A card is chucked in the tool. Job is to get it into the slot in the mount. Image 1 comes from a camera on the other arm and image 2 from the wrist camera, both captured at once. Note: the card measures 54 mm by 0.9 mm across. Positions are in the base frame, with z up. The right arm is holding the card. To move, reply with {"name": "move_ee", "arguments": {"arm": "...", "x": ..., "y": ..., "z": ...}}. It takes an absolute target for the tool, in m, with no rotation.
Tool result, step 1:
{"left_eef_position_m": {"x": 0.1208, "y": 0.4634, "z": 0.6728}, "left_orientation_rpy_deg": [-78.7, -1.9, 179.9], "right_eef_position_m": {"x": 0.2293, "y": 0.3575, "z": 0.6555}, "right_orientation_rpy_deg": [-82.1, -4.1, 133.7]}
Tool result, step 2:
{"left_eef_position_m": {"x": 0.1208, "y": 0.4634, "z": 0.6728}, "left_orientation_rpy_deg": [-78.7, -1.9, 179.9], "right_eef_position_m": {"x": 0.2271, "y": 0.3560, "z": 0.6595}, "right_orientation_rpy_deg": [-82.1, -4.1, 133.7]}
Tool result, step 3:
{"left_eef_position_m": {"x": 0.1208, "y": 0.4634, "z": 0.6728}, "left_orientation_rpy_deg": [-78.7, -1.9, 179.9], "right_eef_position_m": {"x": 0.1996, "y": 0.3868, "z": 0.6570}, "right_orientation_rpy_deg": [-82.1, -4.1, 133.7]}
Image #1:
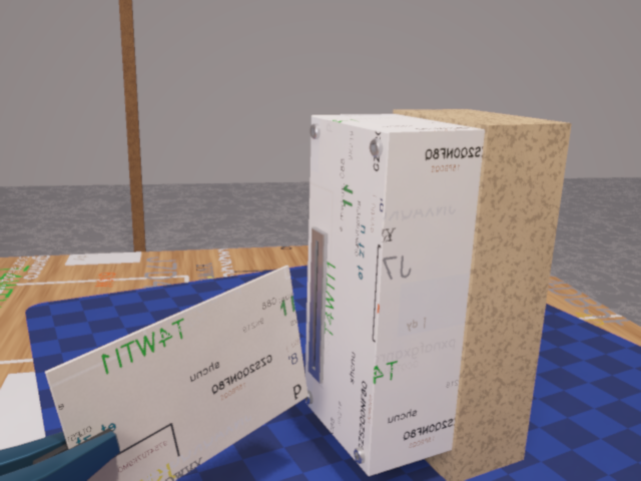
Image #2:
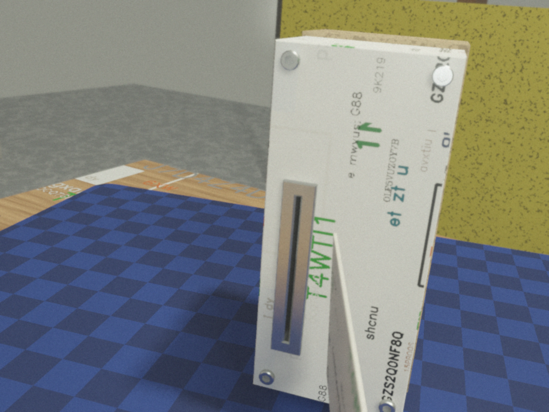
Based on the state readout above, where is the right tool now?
{"x": 0.1996, "y": 0.3868, "z": 0.6570}

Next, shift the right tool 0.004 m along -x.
{"name": "move_ee", "arguments": {"arm": "right", "x": 0.1956, "y": 0.3868, "z": 0.6570}}
